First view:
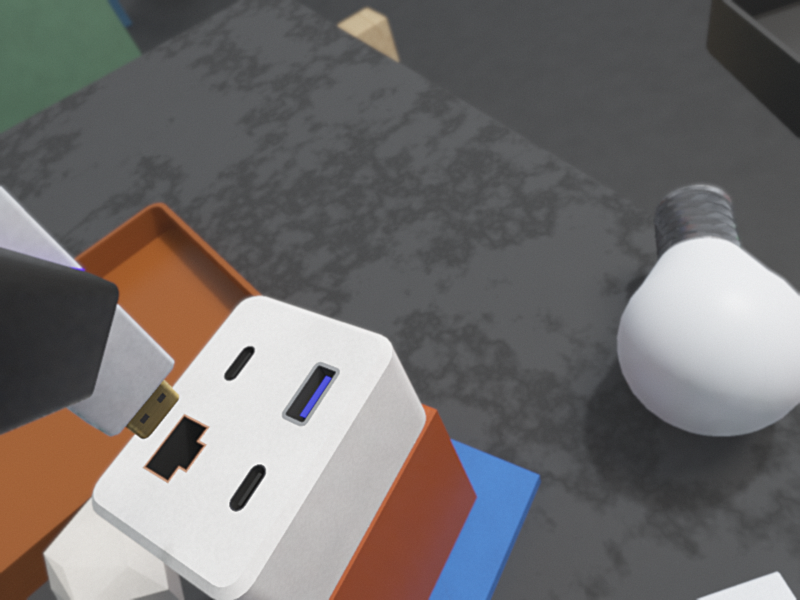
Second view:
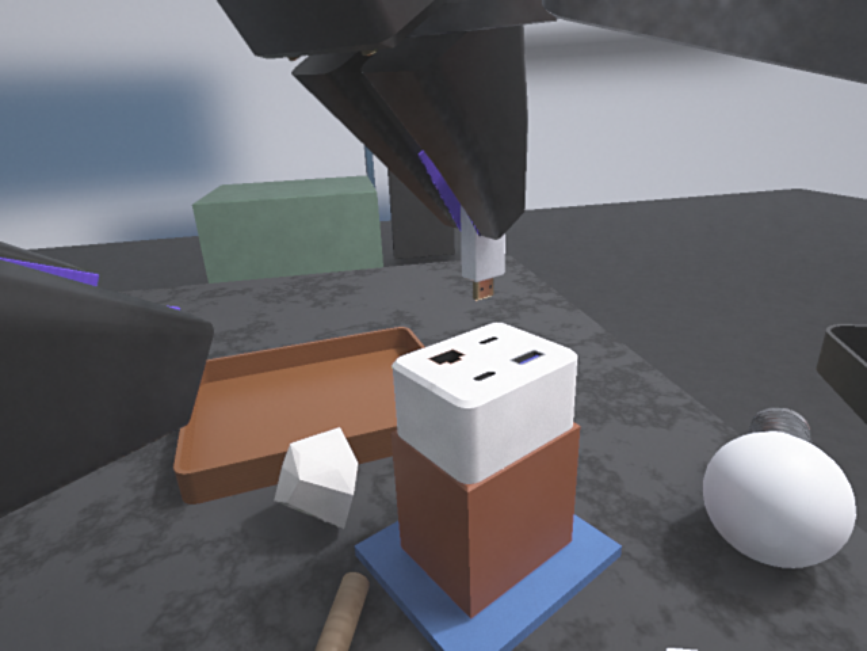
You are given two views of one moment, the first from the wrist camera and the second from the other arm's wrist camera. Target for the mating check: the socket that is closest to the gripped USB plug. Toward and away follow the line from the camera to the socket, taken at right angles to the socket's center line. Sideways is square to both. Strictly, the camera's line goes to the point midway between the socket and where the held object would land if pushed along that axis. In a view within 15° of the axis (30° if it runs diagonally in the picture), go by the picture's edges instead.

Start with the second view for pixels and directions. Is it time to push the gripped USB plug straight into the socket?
Yes. It's lined up and straight, so guide it straight in.
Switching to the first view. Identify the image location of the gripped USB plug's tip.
[160, 416]
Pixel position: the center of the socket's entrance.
[248, 487]
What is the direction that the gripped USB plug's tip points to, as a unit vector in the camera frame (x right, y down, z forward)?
[0.26, 0.62, 0.74]
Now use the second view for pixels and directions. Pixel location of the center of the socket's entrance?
[484, 376]
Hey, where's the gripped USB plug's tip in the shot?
[483, 297]
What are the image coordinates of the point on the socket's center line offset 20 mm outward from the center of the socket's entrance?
[484, 321]
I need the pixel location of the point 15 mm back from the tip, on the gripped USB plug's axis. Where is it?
[483, 251]
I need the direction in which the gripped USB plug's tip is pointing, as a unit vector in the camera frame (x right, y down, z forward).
[0.04, 0.93, 0.37]
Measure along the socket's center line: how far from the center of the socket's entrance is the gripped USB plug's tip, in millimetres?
28.4 mm
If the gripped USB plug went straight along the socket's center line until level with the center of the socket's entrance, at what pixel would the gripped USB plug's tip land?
[484, 375]
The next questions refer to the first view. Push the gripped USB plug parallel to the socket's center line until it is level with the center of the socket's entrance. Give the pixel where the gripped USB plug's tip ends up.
[246, 487]
